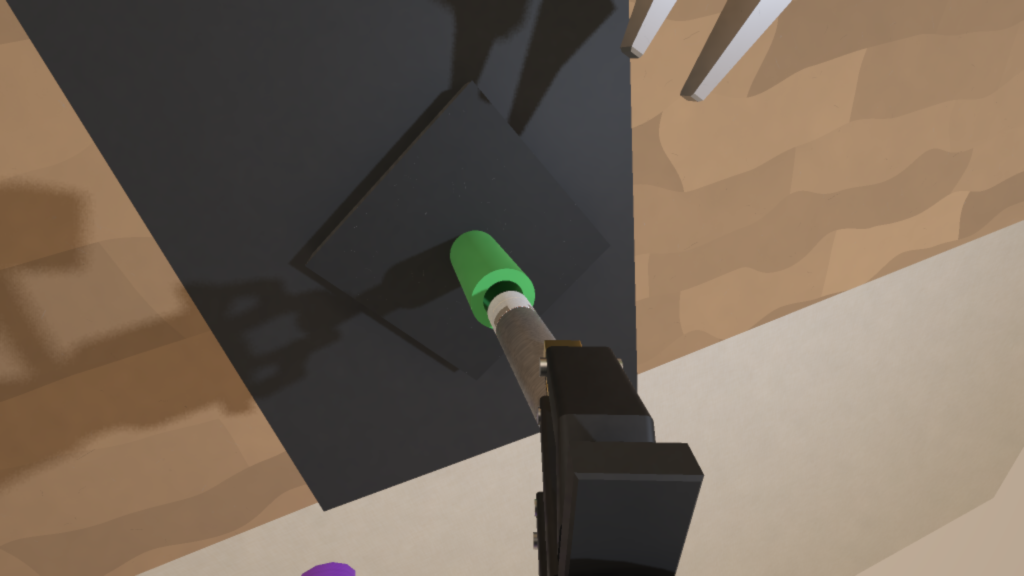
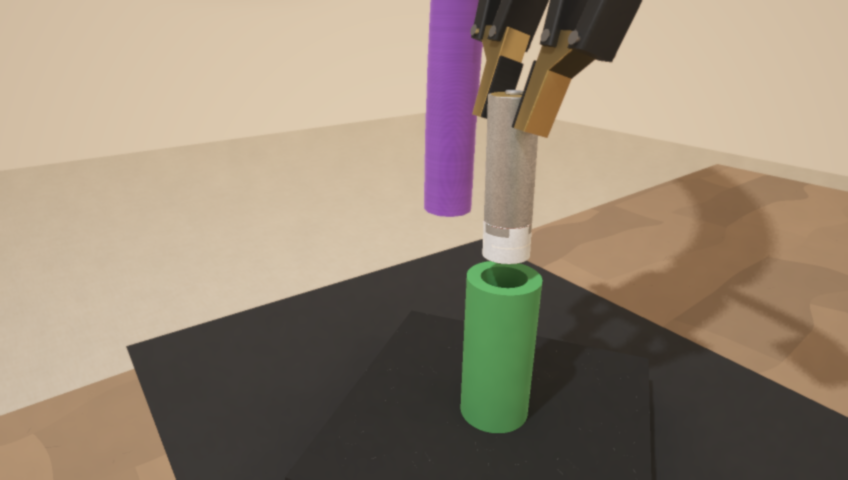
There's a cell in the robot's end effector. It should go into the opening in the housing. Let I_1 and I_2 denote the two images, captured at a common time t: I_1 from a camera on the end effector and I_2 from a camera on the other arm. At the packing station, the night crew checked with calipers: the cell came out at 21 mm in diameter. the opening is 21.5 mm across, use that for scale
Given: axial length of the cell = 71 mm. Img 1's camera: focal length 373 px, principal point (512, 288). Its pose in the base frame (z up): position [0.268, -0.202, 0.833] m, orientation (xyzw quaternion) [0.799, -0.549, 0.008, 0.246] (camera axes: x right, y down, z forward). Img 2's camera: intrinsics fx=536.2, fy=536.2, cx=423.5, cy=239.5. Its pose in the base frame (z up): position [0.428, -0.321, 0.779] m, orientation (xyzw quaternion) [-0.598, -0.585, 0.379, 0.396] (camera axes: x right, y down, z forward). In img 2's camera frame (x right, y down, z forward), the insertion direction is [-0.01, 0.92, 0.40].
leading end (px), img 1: (508, 310)
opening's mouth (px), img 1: (503, 299)
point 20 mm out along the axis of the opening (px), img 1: (515, 317)
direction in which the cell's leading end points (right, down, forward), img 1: [-0.28, -0.42, 0.86]
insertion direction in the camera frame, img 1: [-0.28, -0.38, 0.88]
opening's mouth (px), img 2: (504, 276)
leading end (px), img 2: (506, 255)
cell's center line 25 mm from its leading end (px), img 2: (508, 201)
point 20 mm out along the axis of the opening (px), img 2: (507, 236)
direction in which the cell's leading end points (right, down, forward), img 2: [0.01, 0.93, 0.37]
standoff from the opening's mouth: 11 mm
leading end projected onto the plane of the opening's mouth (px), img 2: (504, 276)
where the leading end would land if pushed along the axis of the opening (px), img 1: (502, 301)

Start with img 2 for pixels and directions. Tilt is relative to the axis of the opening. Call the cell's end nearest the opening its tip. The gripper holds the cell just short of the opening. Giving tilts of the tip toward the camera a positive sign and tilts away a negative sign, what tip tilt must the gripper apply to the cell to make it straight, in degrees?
-2°

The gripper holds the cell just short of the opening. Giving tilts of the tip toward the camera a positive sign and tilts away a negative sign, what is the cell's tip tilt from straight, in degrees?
+2°

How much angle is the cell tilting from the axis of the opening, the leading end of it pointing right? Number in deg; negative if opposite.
1

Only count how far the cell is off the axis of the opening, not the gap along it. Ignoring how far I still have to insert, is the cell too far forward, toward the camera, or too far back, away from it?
It's too far back.

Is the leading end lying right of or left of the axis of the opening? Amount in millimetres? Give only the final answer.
0 mm

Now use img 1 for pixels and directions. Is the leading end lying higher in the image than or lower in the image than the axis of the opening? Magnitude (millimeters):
1 mm lower

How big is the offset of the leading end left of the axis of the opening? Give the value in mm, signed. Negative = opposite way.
1
